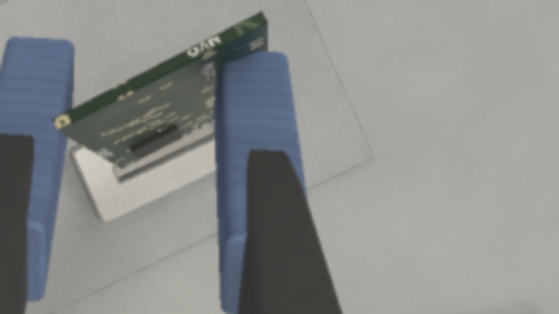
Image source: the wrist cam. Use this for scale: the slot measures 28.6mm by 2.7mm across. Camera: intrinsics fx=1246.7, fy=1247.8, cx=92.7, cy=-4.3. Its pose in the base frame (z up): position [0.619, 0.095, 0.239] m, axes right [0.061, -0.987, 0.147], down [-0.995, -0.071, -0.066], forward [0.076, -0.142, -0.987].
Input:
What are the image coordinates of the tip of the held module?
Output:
(191, 128)
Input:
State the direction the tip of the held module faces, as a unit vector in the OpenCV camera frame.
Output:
[0.13, 0.20, 0.97]
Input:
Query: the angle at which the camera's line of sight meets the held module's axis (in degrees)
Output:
6
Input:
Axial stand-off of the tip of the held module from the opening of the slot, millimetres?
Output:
Hard to tell from nearly end-on: probably 0 to 24 mm. A look from the side would settle it.
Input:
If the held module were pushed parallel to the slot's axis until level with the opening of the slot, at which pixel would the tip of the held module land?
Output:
(168, 124)
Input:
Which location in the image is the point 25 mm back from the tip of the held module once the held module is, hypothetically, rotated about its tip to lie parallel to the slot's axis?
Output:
(229, 134)
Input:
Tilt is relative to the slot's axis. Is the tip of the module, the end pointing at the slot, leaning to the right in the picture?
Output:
Yes
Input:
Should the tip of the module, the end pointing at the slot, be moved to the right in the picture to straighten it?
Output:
No
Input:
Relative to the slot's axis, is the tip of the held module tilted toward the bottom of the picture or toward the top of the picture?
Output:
down
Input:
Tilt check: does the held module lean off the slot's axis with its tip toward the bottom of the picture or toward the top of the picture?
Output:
down
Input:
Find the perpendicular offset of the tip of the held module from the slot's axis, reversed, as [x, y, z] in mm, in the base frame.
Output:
[-3.1, -3.7, 0.0]
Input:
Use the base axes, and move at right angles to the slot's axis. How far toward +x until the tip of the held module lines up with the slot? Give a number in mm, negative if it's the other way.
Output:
-3.1
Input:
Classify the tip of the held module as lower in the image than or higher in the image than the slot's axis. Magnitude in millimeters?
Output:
3.3 mm higher
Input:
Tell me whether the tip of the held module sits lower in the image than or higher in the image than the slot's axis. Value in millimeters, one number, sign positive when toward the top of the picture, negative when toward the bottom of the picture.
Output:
3.3
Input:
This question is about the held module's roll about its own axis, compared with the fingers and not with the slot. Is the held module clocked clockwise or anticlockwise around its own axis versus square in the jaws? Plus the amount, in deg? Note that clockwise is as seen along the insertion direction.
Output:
30 degrees anticlockwise
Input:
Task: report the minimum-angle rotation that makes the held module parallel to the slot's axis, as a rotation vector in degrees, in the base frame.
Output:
[16, -7, 0]
